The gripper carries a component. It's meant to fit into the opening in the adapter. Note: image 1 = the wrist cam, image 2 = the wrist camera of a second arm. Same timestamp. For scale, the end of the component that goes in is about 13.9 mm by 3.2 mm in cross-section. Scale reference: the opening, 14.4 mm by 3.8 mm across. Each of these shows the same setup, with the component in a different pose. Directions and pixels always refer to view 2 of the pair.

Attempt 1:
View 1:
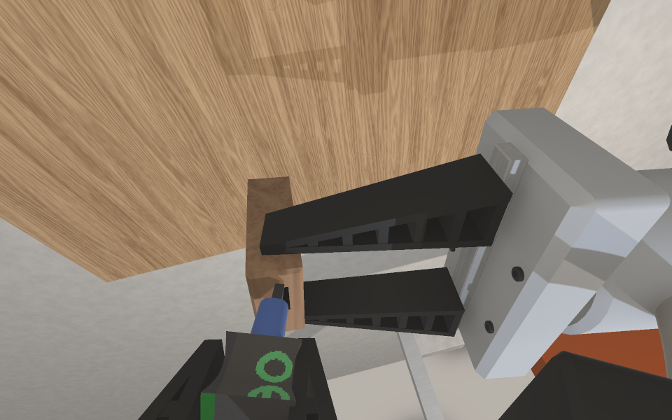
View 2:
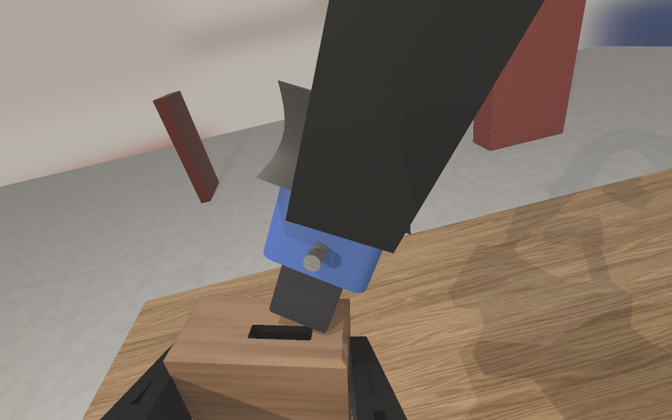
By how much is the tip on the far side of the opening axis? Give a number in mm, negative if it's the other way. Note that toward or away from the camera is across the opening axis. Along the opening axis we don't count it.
0.7

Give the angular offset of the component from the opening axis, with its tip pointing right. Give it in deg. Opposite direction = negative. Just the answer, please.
-21

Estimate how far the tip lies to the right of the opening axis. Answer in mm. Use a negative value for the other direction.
4.5

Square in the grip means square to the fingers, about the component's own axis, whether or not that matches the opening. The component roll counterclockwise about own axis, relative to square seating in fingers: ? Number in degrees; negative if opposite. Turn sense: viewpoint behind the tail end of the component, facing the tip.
-9
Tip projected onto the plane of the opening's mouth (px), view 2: (299, 325)
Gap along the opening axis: 2.4 mm

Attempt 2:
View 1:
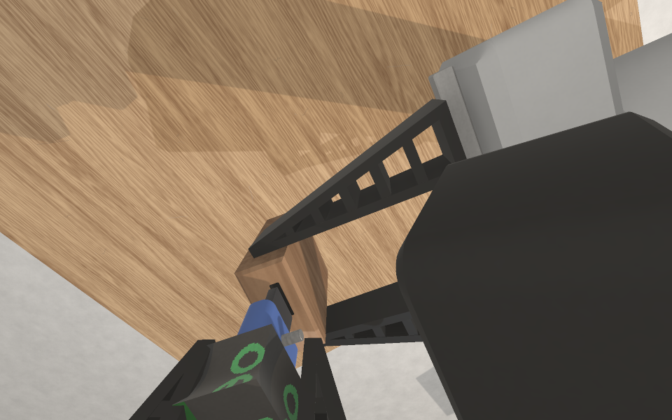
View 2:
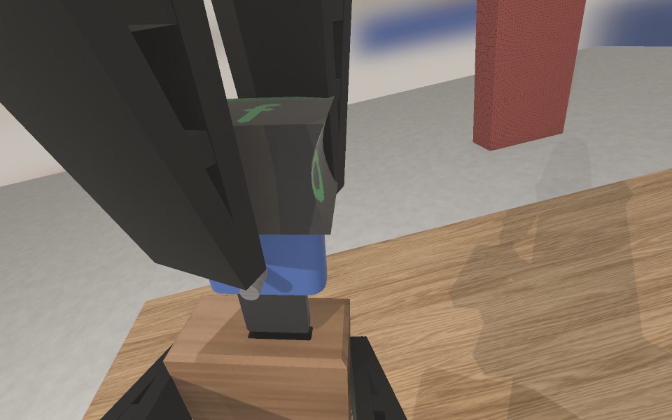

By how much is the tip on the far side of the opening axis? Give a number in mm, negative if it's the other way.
0.2

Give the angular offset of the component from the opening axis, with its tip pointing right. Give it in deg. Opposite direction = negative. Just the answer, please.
0

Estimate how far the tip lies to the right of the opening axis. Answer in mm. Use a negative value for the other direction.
0.0

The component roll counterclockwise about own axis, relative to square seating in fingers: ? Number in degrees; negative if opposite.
21
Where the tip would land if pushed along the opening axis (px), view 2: (280, 331)
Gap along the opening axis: 1.8 mm
